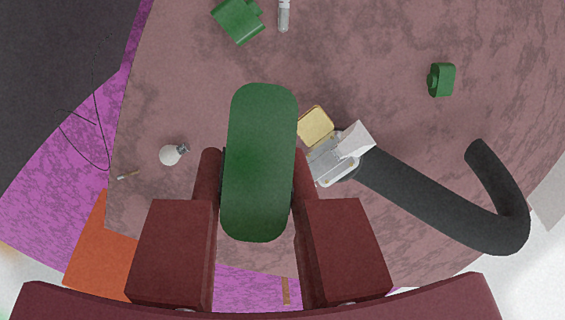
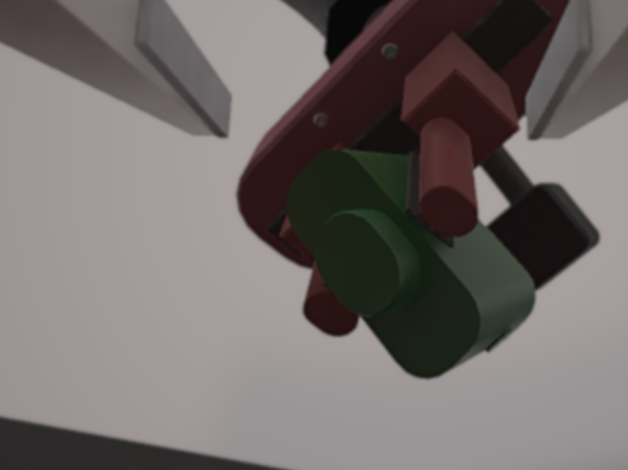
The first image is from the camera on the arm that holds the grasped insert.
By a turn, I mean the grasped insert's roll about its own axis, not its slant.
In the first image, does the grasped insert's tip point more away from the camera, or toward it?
Away
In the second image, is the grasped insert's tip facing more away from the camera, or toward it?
Toward
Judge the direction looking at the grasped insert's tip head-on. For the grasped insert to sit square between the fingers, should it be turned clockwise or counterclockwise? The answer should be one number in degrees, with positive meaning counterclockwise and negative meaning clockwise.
-6
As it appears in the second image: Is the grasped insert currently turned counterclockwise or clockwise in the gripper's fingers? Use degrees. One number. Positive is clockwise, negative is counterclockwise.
-6
